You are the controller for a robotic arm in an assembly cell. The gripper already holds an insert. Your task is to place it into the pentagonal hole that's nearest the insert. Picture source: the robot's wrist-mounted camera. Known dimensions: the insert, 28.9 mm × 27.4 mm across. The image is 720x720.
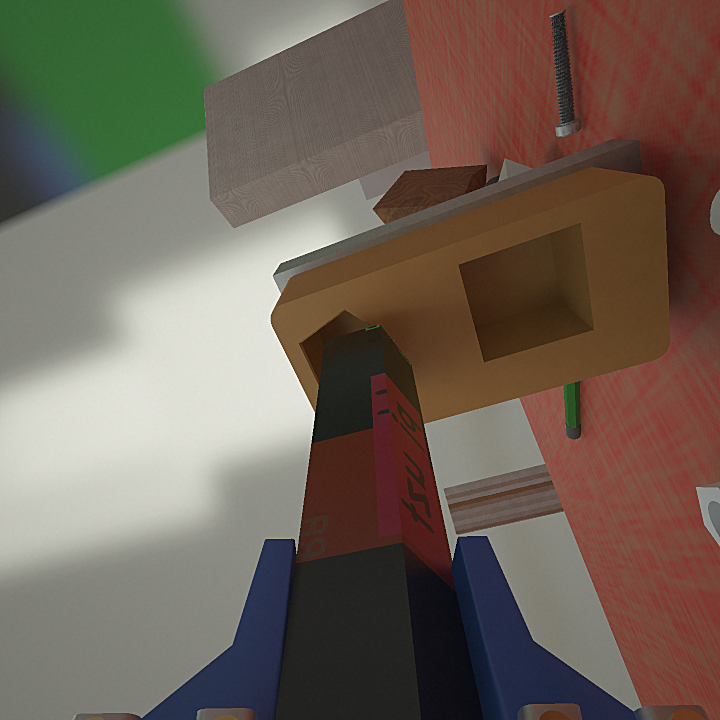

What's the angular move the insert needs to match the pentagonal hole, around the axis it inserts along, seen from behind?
20 degrees counterclockwise
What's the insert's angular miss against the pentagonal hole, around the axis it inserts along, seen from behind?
20 degrees clockwise
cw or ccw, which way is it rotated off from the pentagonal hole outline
cw
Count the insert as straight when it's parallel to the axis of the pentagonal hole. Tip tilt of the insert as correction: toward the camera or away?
As correction, the tip should be tilted 3° away from the camera.
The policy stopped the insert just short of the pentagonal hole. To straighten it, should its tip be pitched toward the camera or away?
Its tip should be pitched away from the camera.
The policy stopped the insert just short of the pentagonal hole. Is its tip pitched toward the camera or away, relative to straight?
Its tip is pitched toward the camera.
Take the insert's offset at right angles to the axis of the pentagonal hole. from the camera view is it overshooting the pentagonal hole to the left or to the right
to the right
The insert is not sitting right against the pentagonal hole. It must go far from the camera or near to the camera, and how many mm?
Far from the camera, by 1.1 mm.
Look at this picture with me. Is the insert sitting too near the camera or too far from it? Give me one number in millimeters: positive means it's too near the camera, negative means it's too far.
+1.1 mm
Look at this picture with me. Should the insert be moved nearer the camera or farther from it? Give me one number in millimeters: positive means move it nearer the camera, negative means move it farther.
-1.1 mm
